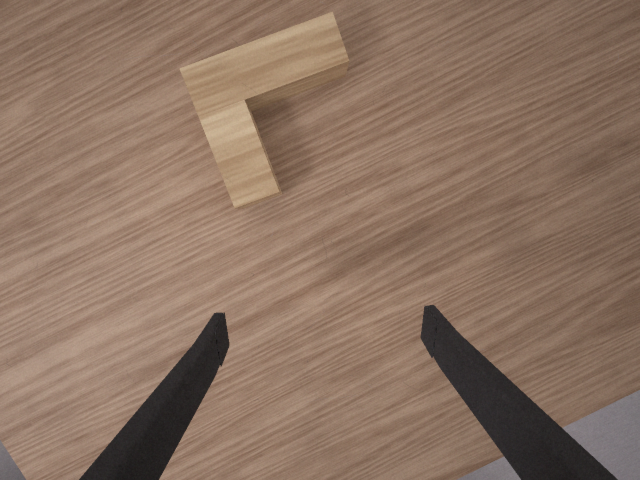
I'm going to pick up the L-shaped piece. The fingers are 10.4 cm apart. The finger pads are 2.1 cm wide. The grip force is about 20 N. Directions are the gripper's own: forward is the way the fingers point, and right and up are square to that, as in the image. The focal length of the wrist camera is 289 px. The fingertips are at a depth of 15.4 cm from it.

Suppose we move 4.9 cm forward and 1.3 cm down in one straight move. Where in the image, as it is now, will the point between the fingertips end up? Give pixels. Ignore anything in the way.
(322, 298)

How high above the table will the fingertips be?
-0.3 cm

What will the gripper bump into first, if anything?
The table

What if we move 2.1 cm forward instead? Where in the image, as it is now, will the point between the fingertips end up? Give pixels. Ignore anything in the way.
(323, 303)
